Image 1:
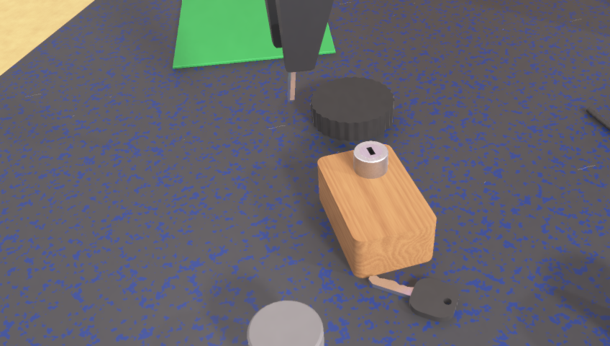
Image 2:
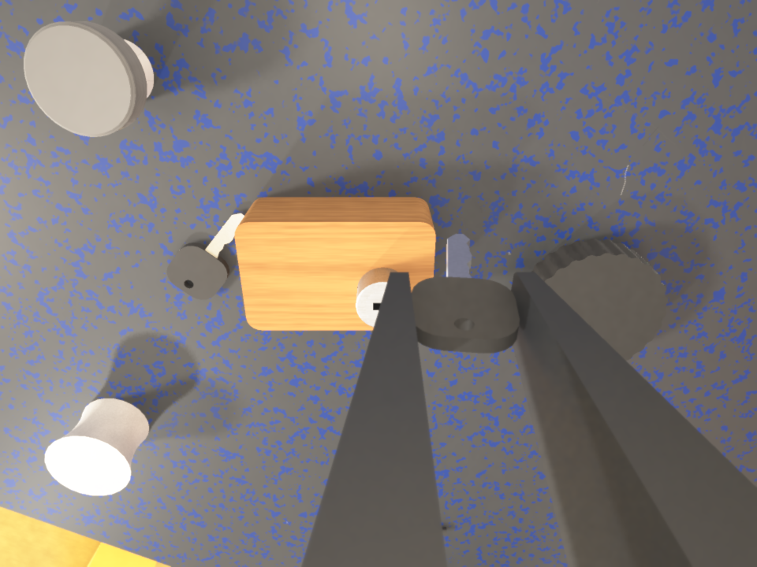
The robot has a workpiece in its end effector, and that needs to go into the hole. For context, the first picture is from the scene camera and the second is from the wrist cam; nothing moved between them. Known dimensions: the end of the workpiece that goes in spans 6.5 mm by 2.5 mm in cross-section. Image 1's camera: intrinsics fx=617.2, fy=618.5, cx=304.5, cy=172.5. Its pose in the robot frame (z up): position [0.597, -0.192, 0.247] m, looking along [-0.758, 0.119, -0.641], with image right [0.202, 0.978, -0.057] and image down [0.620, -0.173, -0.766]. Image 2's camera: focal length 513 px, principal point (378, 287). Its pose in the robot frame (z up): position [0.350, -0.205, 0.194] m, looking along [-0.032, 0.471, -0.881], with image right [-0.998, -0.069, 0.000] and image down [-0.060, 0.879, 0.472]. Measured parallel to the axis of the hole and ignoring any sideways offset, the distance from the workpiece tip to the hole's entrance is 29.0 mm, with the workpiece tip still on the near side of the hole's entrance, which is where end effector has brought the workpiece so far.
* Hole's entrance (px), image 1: (370, 151)
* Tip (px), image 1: (290, 100)
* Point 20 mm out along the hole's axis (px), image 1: (371, 120)
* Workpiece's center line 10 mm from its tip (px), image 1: (291, 85)
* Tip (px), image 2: (459, 238)
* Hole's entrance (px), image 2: (382, 306)
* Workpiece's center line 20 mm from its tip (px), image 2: (461, 277)
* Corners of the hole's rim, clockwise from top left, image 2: (372, 302), (392, 302), (392, 310), (373, 310)
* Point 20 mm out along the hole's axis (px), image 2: (383, 338)
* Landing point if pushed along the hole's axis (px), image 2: (446, 202)
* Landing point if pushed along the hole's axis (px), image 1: (294, 144)
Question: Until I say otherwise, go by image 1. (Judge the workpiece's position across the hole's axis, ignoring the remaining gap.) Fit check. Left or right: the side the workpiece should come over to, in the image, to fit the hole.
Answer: Right
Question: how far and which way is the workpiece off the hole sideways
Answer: 42.1 mm left
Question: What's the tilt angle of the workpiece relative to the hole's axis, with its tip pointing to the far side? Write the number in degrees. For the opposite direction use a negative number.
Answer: 5
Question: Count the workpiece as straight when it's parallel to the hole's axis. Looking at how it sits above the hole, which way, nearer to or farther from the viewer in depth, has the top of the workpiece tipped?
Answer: Toward the viewer
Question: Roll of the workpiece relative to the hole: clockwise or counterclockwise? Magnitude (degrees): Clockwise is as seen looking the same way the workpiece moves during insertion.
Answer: 0°
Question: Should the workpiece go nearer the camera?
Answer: Yes
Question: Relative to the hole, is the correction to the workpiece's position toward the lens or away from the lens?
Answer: Toward the lens
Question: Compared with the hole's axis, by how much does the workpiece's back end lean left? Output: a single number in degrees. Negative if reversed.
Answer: -6
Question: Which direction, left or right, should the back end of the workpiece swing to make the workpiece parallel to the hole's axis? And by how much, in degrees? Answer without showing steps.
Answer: Left, 6°
